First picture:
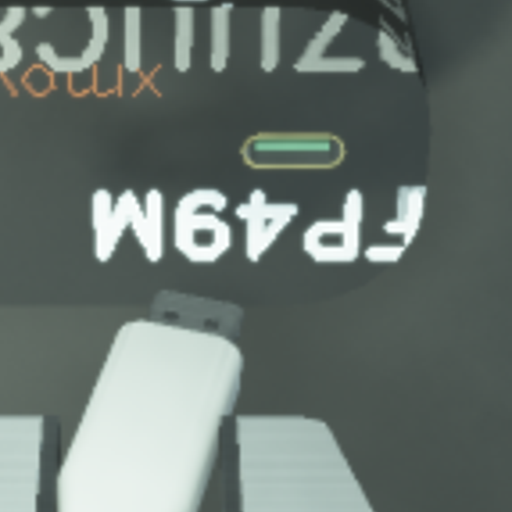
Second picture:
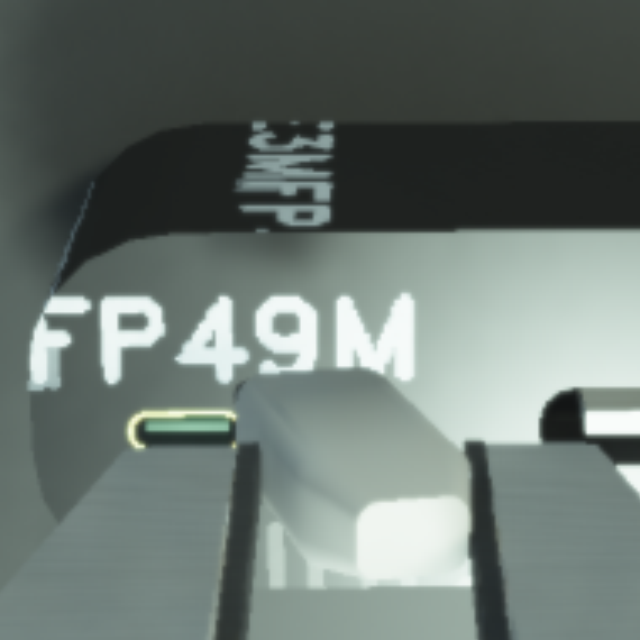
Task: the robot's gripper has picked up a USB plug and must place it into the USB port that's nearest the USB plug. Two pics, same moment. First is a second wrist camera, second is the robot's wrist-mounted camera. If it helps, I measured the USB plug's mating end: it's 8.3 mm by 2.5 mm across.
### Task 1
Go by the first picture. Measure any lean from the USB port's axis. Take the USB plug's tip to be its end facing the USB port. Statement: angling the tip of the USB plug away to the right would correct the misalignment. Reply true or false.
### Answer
false
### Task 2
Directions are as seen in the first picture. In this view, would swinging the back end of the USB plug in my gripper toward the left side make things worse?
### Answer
Yes
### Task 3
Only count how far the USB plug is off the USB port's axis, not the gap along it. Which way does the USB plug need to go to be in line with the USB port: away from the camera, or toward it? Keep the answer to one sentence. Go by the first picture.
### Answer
It needs to go toward the camera.
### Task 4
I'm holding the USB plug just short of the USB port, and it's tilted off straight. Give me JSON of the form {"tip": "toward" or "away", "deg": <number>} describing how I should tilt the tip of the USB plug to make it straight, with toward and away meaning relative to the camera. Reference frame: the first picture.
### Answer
{"tip": "away", "deg": 7}
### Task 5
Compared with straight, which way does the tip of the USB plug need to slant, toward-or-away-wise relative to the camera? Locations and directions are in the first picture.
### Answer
Away from the camera
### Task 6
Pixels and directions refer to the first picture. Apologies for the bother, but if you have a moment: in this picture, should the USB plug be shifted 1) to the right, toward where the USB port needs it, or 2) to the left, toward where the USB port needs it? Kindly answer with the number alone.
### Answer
1
